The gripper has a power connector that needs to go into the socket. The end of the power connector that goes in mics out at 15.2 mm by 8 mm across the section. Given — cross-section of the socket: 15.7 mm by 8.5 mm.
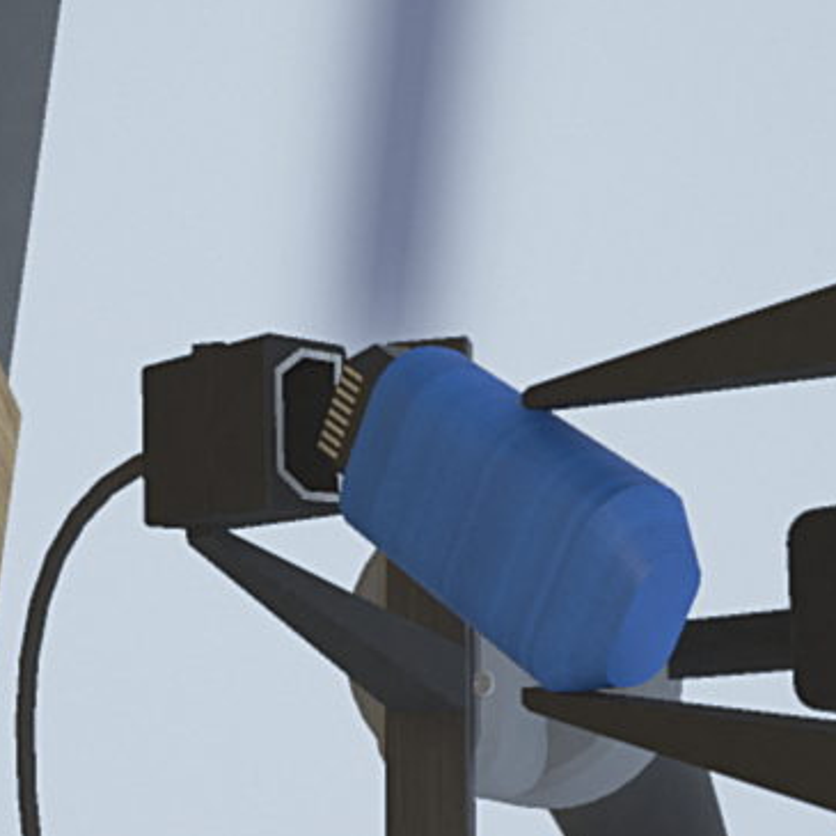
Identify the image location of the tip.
(357, 406)
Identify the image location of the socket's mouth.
(310, 424)
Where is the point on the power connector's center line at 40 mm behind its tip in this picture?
(590, 577)
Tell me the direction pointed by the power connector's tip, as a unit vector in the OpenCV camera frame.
[-0.54, -0.46, 0.70]
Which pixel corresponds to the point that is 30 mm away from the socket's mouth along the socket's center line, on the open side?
(508, 384)
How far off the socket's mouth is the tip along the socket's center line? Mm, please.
7.7 mm
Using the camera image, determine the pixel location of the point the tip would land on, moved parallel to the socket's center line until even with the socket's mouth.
(311, 415)
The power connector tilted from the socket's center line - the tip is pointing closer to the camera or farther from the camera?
Farther
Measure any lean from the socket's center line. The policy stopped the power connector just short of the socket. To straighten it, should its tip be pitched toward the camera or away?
Its tip should be pitched toward the camera.
